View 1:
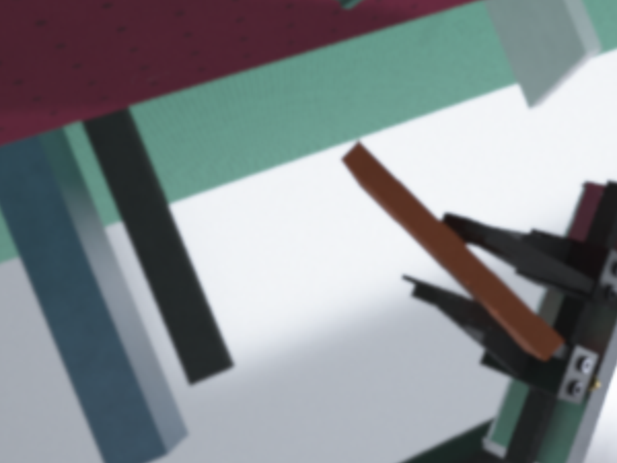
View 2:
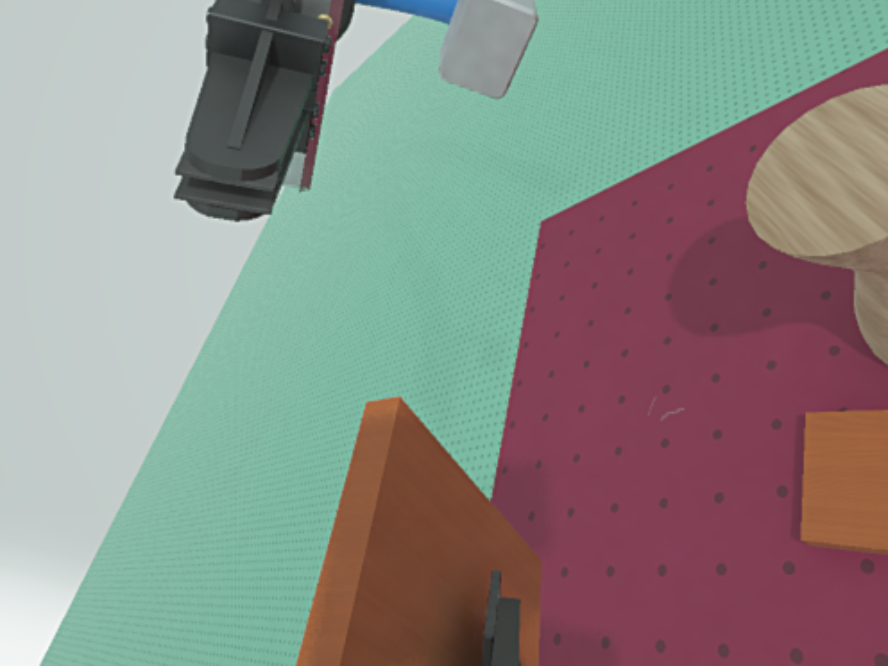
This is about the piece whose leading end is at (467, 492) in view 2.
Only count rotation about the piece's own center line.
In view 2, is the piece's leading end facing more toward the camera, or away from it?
Away
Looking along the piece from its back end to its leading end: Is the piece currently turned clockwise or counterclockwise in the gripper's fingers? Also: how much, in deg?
23 degrees counterclockwise
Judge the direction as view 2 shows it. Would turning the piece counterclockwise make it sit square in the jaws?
No
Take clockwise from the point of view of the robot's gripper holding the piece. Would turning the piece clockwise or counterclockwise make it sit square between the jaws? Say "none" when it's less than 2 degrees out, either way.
Clockwise
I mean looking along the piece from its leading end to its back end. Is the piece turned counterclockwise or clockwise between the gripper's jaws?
Clockwise
